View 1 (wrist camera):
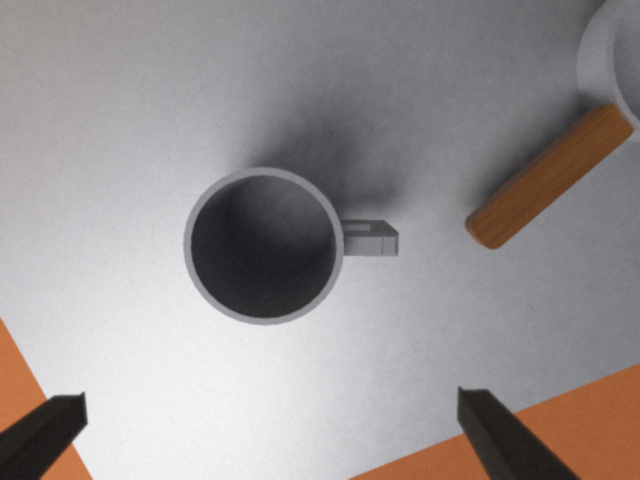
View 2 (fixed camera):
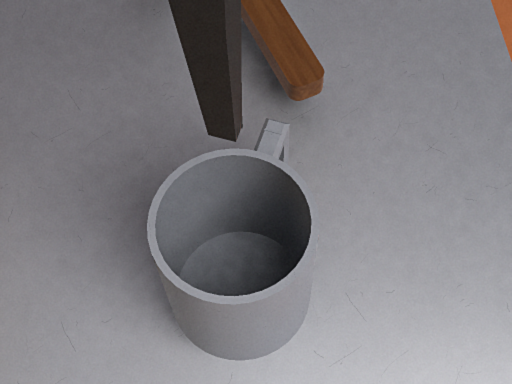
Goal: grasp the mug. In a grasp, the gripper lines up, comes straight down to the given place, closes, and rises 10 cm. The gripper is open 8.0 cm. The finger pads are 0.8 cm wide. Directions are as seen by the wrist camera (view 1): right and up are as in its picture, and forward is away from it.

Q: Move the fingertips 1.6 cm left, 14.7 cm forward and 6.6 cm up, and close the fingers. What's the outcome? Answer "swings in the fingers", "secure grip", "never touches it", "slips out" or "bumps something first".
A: slips out
